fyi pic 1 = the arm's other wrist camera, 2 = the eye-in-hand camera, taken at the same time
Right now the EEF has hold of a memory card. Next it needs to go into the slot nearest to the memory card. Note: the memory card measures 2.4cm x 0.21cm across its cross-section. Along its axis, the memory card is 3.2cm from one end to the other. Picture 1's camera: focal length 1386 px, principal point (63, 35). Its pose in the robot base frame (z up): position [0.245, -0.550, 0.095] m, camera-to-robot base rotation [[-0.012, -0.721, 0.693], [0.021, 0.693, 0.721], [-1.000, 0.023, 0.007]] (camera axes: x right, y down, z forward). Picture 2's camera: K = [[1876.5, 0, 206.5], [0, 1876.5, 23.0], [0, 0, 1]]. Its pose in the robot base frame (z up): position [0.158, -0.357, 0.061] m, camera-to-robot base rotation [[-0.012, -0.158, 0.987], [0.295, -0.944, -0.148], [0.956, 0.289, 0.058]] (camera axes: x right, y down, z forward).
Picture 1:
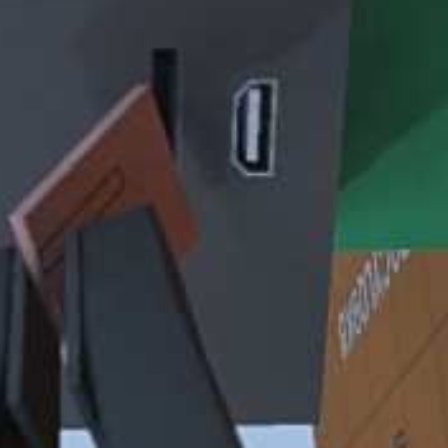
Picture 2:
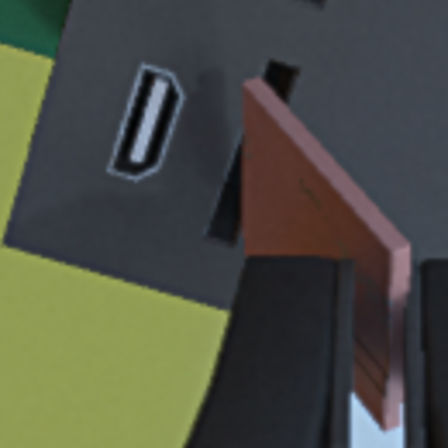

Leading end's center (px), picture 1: (169, 162)
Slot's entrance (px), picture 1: (166, 130)
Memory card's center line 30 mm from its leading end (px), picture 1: (56, 292)
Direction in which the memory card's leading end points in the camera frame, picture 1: [0.51, -0.46, 0.73]
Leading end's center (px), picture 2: (250, 166)
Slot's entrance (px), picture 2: (249, 156)
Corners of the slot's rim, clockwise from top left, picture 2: (268, 61), (296, 69), (231, 245), (205, 237)
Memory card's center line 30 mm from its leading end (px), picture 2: (387, 331)
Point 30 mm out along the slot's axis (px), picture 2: (229, 314)
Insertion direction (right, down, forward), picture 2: [0.09, -0.47, 0.88]
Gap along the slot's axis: 5.2 mm
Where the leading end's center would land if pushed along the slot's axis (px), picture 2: (253, 142)
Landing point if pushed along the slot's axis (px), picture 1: (166, 142)
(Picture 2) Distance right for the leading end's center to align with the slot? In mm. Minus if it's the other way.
-0.3
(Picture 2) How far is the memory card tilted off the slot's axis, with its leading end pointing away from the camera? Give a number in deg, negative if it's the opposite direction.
-2
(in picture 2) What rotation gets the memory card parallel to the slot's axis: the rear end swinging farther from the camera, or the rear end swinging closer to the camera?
Closer
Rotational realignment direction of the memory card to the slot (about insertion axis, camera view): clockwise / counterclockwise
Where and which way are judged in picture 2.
clockwise
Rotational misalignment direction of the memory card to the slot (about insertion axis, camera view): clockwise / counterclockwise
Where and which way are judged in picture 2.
counterclockwise
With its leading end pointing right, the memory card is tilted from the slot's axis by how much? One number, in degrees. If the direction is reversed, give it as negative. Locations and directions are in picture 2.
-31
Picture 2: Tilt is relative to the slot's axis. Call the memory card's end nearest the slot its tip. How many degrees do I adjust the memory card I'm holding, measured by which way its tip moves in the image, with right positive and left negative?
31°
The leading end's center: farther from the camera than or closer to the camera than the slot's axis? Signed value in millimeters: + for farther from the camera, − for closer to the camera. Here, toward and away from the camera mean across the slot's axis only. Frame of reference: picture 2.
-1.9
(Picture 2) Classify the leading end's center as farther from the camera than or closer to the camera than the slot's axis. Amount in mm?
Closer, 1.9 mm
